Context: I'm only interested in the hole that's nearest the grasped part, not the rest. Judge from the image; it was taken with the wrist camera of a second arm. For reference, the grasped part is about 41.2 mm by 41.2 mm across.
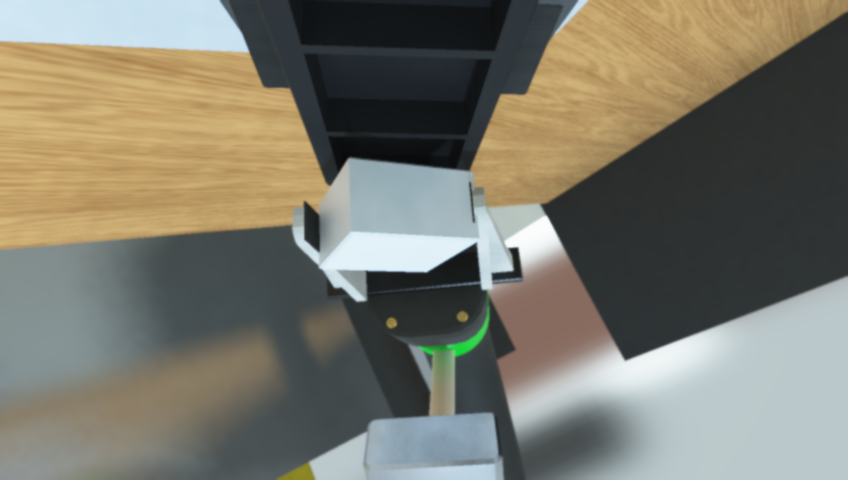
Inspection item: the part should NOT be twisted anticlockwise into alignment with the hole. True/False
False
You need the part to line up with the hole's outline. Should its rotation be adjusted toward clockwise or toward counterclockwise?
It should be adjusted toward counterclockwise.
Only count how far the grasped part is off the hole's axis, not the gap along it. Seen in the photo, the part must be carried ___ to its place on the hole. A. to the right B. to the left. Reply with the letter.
A
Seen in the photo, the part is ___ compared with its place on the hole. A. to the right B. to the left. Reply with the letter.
B
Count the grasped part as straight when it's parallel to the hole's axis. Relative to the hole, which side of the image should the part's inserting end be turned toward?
Right
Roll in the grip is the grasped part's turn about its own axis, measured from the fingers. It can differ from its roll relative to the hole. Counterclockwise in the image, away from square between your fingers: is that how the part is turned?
No
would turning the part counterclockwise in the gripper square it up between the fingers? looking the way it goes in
yes
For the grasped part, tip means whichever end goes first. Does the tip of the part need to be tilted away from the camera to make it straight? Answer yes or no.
no
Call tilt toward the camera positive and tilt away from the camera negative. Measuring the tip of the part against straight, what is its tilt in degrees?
-4°
